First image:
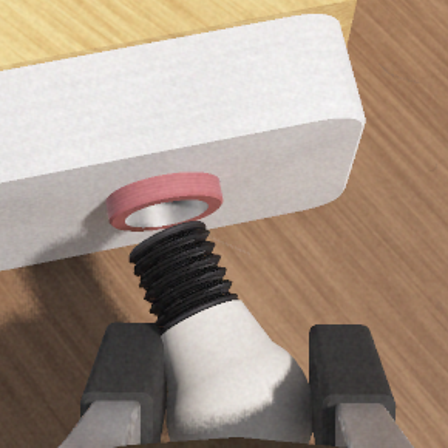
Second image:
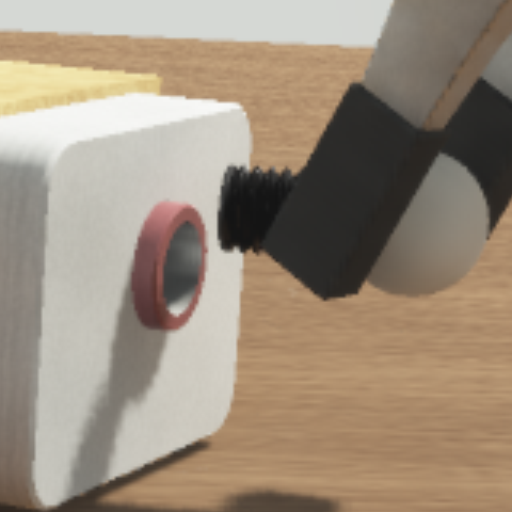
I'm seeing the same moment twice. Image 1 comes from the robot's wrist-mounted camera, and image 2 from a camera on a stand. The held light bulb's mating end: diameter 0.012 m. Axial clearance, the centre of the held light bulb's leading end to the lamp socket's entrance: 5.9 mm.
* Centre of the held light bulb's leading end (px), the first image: (166, 239)
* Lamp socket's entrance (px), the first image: (167, 214)
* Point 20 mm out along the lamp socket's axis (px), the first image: (191, 352)
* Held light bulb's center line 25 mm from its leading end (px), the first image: (241, 415)
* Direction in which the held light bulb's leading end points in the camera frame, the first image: [-0.41, -0.81, 0.41]
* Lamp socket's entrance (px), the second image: (182, 268)
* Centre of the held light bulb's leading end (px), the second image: (225, 207)
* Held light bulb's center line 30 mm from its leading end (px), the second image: (455, 225)
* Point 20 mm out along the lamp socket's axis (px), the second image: (322, 286)
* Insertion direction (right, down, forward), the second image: [-0.88, -0.15, 0.45]
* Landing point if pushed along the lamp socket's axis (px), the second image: (184, 202)
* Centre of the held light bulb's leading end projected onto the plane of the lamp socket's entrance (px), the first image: (159, 198)
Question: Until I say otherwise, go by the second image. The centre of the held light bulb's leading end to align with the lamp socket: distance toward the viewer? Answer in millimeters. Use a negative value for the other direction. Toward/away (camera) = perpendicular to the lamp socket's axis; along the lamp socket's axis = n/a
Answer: -2
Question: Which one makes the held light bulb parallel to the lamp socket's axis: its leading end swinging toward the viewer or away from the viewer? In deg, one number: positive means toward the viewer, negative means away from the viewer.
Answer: -13
